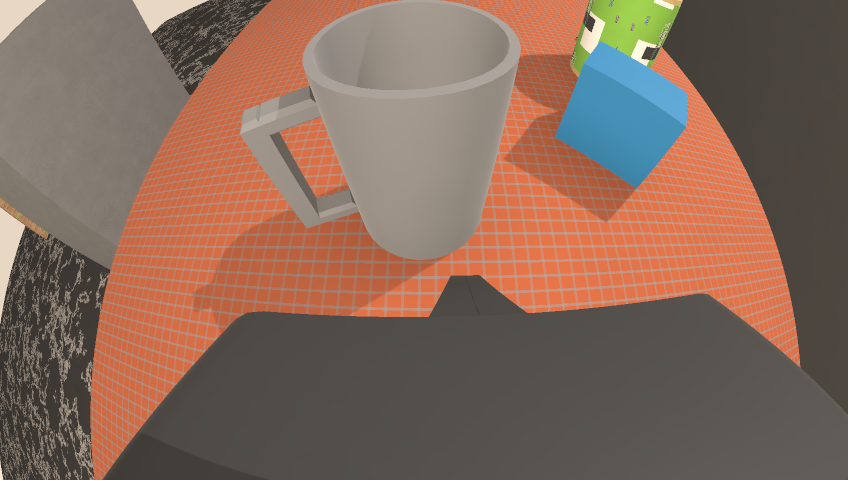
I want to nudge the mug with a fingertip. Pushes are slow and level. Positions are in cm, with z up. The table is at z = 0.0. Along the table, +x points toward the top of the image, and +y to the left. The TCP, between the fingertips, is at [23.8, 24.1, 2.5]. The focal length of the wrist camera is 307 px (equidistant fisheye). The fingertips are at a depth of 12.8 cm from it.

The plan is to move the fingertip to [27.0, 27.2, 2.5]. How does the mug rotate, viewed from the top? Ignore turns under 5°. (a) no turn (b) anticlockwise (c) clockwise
c

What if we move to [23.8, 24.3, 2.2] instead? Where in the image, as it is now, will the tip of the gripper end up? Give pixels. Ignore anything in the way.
[458, 282]

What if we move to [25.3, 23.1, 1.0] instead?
[480, 259]

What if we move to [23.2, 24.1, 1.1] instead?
[462, 300]

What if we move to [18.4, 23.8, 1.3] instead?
[472, 407]

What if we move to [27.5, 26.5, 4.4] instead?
[405, 182]
